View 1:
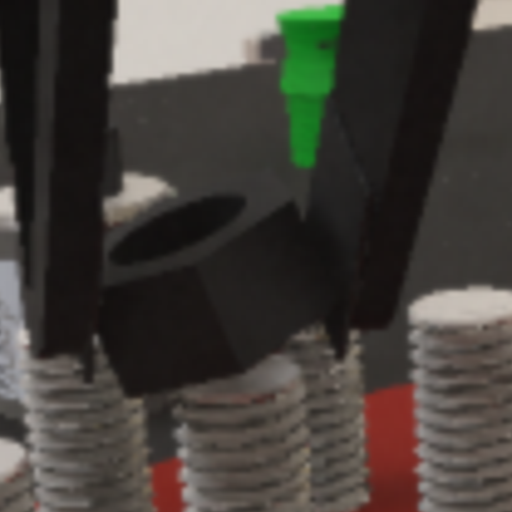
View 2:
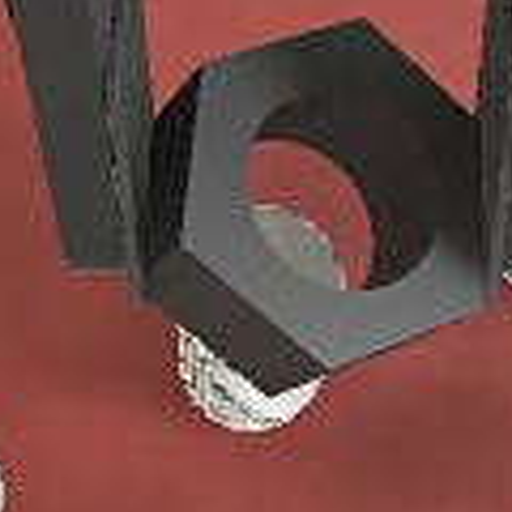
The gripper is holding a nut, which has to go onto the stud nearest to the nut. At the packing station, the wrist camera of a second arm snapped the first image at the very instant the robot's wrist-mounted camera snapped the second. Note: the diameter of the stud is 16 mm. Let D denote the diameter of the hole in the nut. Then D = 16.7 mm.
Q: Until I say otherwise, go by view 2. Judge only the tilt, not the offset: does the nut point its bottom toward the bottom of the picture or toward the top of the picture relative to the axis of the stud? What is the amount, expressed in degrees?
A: 1° down
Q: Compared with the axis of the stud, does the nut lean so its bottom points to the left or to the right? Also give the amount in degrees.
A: 18° left
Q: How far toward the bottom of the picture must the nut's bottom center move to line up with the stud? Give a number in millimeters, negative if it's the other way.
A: +3
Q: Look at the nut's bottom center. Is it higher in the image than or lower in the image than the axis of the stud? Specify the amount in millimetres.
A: 3 mm higher
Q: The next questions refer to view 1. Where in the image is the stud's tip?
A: (237, 374)
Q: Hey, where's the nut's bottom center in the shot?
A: (224, 334)
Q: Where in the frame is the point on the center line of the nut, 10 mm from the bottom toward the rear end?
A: (189, 257)
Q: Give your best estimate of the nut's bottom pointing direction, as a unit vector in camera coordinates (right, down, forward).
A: [0.37, 0.86, 0.37]
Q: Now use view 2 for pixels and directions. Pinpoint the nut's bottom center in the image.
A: (284, 233)
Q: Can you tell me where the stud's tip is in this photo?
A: (260, 286)
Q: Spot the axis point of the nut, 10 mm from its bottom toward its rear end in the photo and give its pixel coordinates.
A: (328, 200)
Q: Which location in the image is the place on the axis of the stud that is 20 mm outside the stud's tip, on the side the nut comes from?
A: (268, 224)
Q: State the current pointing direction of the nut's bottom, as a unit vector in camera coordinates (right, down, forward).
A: [-0.38, 0.19, 0.91]
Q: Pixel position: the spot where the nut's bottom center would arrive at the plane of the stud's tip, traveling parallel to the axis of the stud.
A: (281, 251)
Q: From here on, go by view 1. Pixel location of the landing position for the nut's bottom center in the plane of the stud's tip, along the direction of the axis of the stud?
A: (228, 384)
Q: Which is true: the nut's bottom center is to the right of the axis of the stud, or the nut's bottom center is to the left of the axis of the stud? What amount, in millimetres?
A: 1 mm left
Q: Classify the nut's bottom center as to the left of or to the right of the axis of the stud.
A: left
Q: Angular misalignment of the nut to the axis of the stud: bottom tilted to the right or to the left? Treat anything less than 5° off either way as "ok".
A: right
